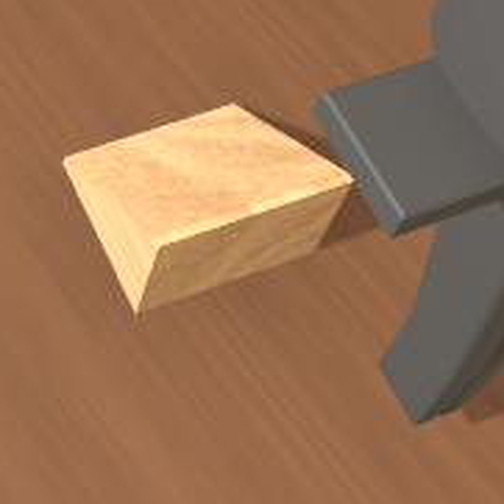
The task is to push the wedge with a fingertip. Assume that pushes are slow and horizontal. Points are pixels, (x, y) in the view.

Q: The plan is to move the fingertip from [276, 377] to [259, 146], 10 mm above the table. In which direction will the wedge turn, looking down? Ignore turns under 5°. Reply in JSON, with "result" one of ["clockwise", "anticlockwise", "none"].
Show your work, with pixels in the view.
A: In the view, it goes mostly up.
The center of mass is at [206, 203]. Projected to the push's height, it's at [204, 208].
The push's line passes right of the center of mass.
Pushing up, right of the center of mass, turns it counterclockwise.
Answer: {"result": "anticlockwise"}
